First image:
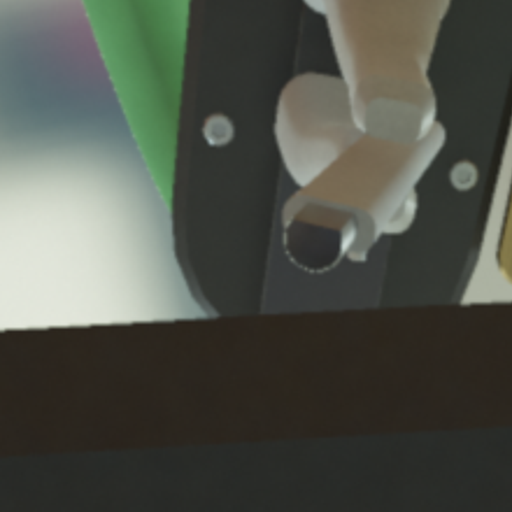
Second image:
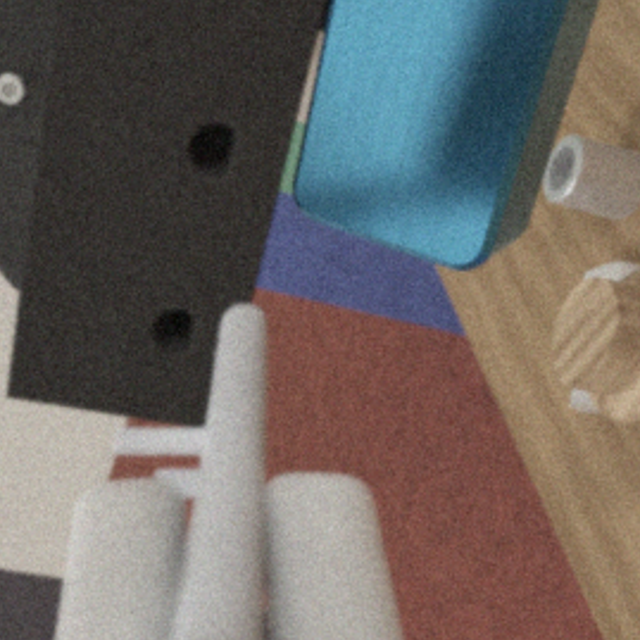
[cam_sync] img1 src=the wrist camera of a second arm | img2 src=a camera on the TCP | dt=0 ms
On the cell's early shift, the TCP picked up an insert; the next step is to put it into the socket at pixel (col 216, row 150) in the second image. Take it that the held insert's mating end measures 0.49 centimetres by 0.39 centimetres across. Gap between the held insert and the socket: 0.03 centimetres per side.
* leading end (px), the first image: x=313, y=241
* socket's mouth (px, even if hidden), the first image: x=446, y=410
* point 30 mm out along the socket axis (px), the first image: x=414, y=251
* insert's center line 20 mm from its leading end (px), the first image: x=358, y=191
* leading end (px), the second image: x=246, y=330
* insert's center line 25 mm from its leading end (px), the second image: x=238, y=430
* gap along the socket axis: 22 mm
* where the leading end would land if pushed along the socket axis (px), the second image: x=238, y=231
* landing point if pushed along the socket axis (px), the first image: x=310, y=360

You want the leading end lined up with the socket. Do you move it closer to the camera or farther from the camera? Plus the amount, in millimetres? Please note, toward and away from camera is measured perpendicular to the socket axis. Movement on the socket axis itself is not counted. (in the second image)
9 mm closer

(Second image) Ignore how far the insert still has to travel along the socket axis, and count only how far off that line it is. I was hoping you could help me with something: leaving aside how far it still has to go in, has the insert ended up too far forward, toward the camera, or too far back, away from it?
back

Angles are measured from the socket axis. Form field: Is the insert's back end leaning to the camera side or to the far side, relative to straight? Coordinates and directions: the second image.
The back end leans 13° to the camera side.

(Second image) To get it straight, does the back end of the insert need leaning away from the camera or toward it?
Away from the camera

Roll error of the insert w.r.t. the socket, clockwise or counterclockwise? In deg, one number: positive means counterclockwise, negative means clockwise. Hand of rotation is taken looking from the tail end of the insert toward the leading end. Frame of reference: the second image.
13

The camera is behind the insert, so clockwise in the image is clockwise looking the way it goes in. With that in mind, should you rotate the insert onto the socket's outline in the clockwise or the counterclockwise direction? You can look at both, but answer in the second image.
Rotate it in the clockwise direction.

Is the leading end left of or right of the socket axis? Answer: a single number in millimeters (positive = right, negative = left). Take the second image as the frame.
2

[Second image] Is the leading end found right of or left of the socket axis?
right

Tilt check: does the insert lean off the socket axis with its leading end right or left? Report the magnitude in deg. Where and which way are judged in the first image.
11 degrees left

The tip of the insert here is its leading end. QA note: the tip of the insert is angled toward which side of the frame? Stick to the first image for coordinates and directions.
Left
